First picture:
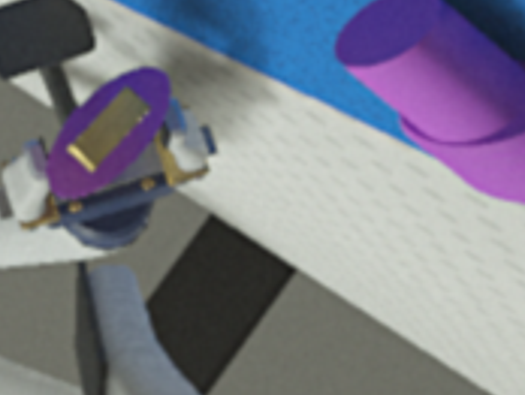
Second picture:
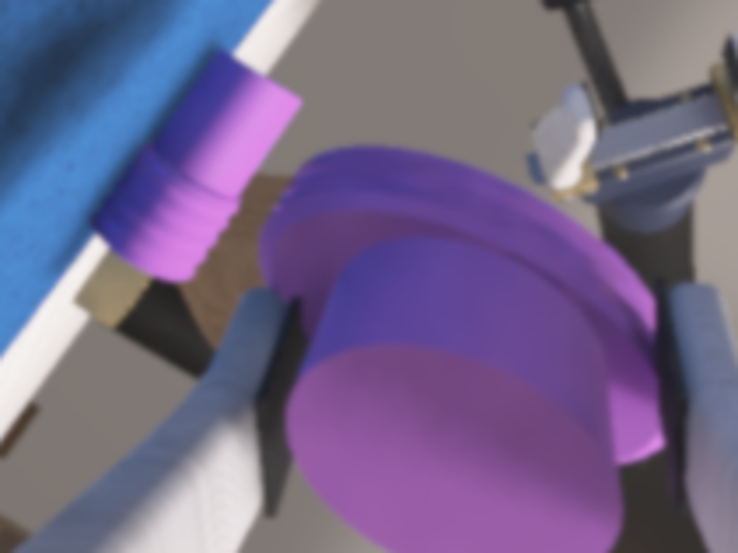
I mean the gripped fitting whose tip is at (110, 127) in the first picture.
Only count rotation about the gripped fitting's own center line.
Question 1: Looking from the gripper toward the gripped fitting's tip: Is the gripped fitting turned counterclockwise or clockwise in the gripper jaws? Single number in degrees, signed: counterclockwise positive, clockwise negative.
-29.6

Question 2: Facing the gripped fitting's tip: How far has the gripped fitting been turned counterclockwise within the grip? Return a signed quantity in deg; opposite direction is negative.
29.6

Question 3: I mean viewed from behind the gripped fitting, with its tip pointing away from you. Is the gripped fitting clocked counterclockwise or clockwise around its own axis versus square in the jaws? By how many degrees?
Clockwise, 29.6°

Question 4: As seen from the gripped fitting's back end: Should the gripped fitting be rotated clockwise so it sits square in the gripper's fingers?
No
